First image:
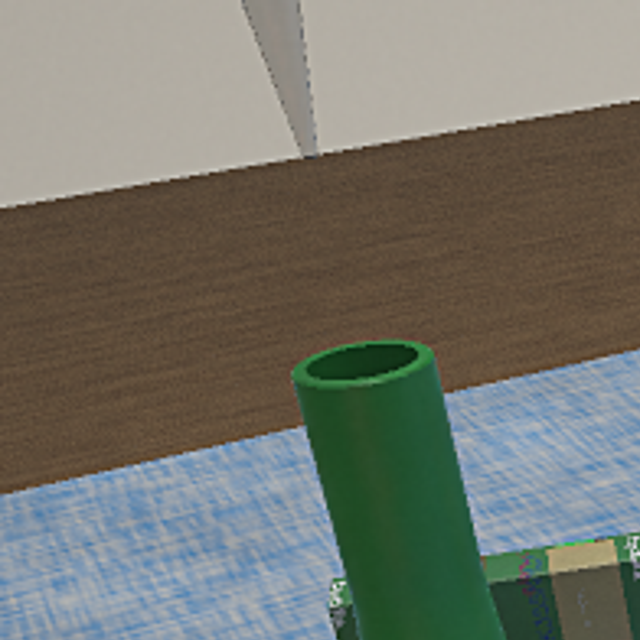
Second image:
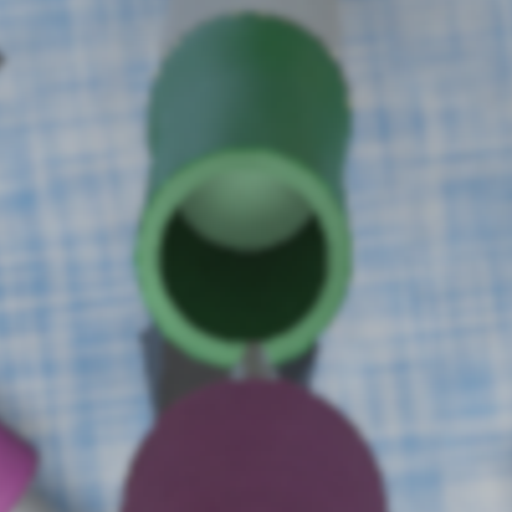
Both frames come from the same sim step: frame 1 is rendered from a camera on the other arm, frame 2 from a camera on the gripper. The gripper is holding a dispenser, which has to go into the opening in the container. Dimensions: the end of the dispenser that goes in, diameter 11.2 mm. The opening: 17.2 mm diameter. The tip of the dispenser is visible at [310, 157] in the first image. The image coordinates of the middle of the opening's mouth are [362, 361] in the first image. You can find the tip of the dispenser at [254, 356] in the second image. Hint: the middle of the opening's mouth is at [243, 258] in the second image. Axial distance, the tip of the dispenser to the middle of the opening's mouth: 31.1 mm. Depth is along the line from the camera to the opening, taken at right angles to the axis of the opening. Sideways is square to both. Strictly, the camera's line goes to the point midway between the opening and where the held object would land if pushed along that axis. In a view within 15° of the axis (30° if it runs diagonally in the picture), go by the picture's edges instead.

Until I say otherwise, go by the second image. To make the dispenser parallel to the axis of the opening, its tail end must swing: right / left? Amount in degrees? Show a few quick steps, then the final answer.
Tip at [254, 356]
30 mm back along its center line: [254, 479]
If it were straight, that would be at [251, 480]
The difference has a component of 2.5 px right
At about 13.29 px/mm, that's 2.5 / 13.29 = 0.2 mm
Its tail end leans asin(0.2 / 30) = 0° that way
Answer: 0°
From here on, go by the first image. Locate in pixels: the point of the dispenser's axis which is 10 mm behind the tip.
[292, 88]
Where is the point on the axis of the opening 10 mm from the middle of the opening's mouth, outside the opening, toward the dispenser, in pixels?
[346, 299]
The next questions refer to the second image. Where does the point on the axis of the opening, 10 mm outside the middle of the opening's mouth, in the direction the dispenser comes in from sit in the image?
[242, 287]
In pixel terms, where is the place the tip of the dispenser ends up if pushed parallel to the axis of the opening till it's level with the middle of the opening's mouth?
[256, 258]
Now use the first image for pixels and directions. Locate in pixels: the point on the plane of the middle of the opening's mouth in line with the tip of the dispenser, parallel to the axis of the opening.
[361, 359]
